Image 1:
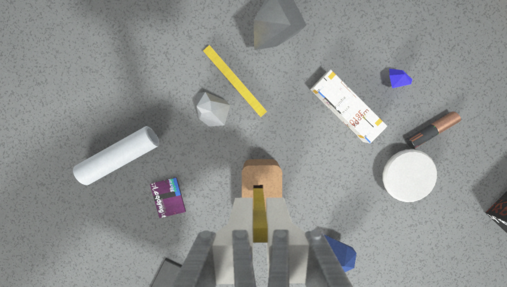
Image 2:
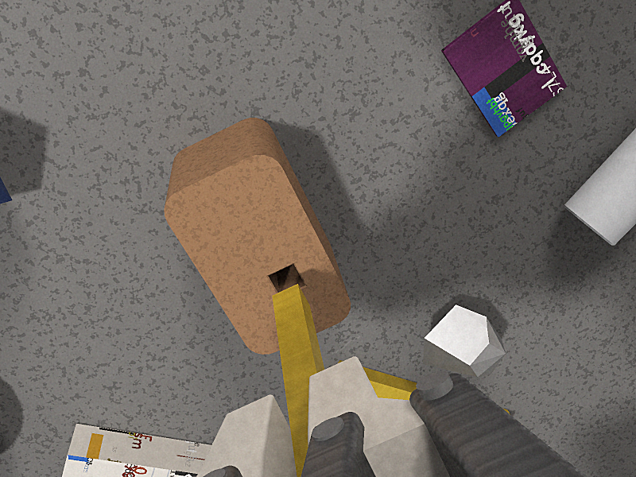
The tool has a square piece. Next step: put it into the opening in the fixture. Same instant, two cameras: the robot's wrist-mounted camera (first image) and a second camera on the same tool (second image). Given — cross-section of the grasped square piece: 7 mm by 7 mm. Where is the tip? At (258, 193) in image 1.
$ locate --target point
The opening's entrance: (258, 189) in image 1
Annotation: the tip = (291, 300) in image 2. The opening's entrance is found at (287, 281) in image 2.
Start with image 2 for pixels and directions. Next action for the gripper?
It's lined up and straight, so slide it straight in.
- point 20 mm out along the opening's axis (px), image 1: (258, 197)
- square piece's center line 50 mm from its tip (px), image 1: (259, 218)
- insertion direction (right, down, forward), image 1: [0.00, -0.10, 0.99]
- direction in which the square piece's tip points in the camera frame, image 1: [-0.01, -0.10, 0.99]
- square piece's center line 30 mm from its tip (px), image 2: (305, 377)
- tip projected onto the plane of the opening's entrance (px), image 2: (287, 281)
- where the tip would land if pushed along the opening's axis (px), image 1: (258, 189)
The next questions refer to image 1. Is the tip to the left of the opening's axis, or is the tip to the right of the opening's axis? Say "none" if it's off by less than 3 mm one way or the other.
none
